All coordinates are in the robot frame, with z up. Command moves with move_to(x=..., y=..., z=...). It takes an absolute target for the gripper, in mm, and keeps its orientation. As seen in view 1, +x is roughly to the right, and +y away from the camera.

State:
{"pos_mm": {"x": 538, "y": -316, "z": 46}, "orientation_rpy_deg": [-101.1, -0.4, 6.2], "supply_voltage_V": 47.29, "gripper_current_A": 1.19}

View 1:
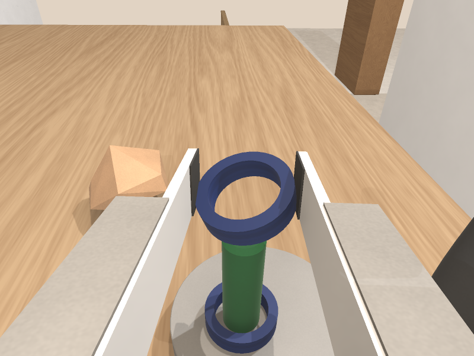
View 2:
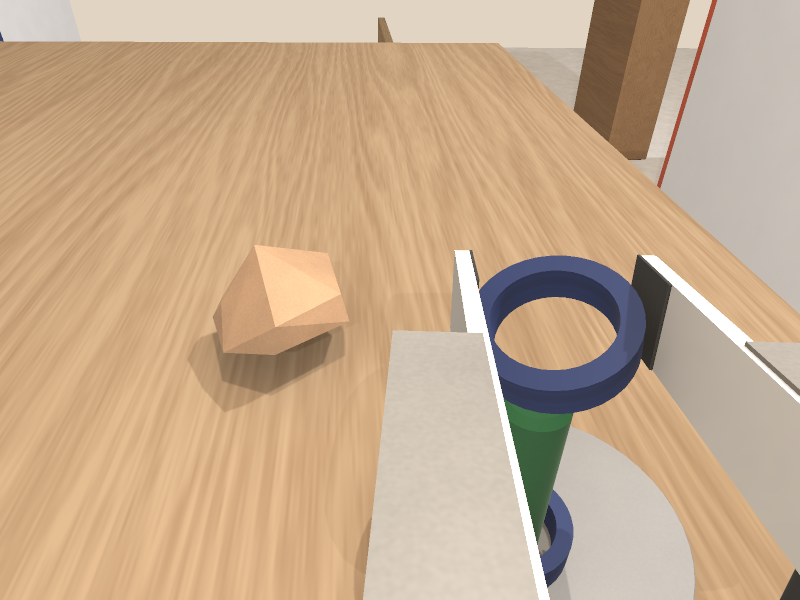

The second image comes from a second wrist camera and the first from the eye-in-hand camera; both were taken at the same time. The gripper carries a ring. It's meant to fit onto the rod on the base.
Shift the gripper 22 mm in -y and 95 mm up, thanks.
move_to(x=538, y=-338, z=141)
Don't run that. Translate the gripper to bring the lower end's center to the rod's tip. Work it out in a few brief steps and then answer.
Now at {"x": 538, "y": -316, "z": 46}
Move by {"x": -1, "y": 0, "z": -17}
x: 538 - 1 = 537
y: -316 + 0 = -316
z: 46 - 17 = 29
Final answer: move_to(x=537, y=-316, z=29)
